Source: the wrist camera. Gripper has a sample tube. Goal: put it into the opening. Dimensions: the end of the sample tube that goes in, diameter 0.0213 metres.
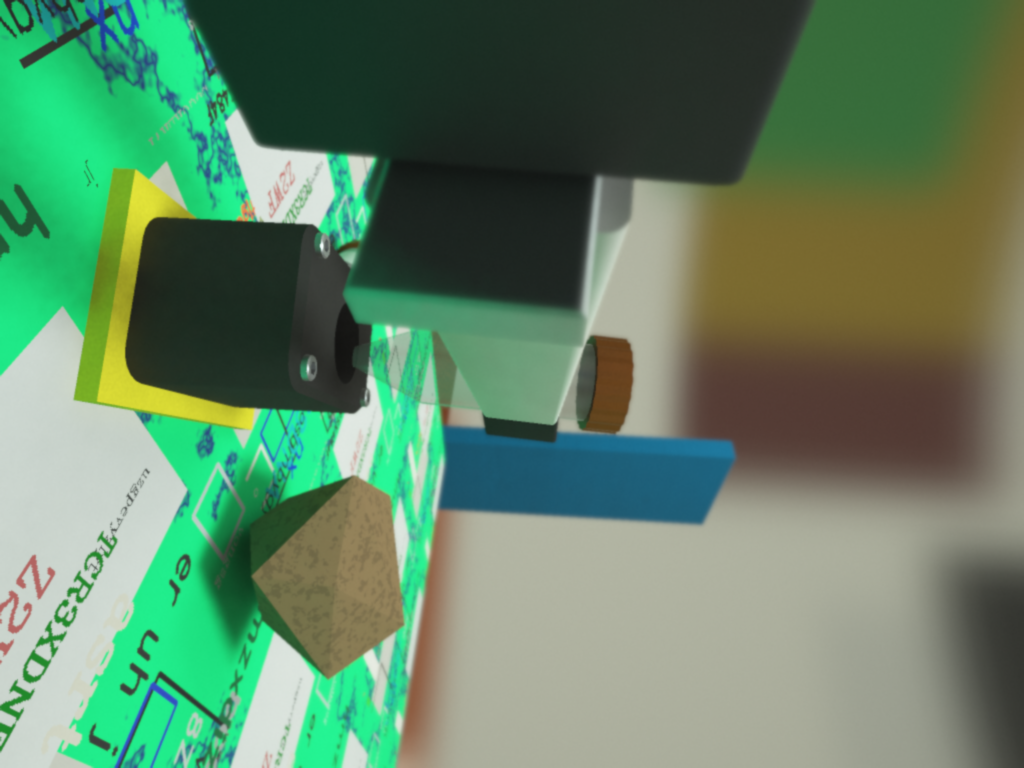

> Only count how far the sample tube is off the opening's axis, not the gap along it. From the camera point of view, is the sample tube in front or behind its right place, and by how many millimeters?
In front, 7.3 mm

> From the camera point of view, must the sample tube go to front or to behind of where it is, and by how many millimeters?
To behind, 7.3 mm

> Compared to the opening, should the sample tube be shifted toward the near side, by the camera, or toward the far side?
Toward the far side, 7.3 mm.

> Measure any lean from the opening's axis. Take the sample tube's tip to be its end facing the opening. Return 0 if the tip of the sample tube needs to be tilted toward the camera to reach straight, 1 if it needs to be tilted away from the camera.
1

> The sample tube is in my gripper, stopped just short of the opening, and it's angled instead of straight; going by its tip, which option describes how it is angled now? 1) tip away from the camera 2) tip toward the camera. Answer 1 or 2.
2

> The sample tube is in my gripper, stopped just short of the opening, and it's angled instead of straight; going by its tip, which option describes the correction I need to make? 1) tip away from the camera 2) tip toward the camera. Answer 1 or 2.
1

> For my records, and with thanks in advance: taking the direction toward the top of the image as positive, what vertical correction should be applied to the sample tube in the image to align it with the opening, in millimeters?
+3.5 mm

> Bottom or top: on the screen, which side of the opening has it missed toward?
bottom

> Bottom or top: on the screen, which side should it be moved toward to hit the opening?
top

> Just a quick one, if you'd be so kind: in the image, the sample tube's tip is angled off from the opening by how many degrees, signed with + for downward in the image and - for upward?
-3.6°
